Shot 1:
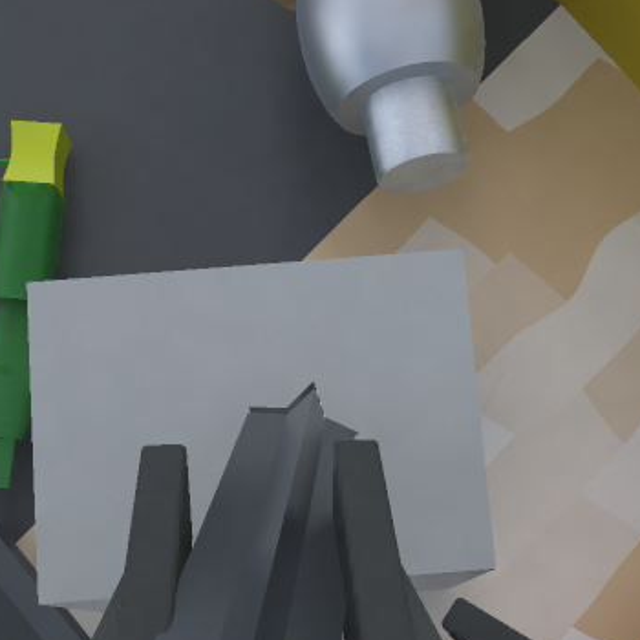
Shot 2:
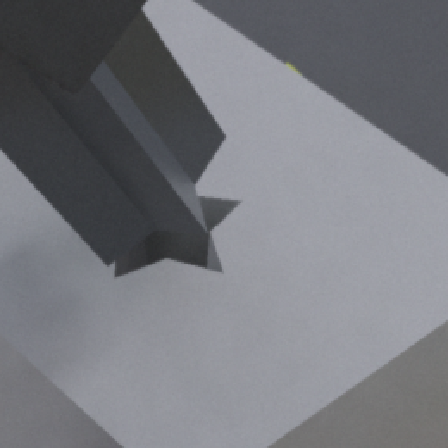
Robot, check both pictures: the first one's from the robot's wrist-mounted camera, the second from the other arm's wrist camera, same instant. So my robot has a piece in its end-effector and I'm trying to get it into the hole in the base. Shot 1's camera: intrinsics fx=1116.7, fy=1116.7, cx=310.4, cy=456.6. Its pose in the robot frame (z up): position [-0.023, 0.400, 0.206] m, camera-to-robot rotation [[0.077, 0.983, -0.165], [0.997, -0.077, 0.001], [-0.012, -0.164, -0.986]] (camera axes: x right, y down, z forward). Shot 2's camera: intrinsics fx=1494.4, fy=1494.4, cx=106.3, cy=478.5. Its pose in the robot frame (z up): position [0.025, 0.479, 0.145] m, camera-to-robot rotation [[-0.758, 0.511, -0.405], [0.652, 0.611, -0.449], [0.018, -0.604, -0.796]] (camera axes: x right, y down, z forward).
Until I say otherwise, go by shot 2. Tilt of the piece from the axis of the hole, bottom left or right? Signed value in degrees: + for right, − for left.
24.8
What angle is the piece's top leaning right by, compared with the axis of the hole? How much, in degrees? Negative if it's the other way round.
-24.8
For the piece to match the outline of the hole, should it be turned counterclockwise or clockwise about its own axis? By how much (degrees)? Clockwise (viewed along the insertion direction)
counterclockwise, 2.1 deg
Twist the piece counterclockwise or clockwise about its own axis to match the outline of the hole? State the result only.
counterclockwise
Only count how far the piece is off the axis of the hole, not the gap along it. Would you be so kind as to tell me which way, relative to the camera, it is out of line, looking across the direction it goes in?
Toward the camera
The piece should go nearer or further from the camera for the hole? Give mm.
Further, 1.4 mm.
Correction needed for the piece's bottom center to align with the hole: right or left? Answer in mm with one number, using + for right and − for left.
1.3
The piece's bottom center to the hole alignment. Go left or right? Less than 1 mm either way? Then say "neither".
right
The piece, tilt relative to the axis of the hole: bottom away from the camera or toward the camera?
away
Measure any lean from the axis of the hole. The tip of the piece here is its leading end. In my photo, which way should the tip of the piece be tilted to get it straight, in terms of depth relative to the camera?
Toward the camera
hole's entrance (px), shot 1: [299, 437]
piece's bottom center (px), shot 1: [300, 443]
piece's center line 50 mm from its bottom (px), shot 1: [260, 603]
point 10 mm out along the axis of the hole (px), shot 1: [297, 425]
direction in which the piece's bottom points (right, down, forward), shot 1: [0.07, -0.34, 0.94]
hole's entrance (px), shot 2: [161, 223]
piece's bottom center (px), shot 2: [150, 189]
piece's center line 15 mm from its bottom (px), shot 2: [84, 105]
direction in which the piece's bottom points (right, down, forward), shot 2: [0.42, 0.34, 0.84]
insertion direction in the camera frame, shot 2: [-0.02, 0.60, 0.80]
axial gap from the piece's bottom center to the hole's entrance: 5.7 mm
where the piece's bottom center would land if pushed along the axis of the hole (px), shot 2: [148, 232]
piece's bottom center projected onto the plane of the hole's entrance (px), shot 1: [301, 450]
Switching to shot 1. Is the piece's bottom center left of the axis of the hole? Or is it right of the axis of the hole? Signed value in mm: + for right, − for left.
0.2
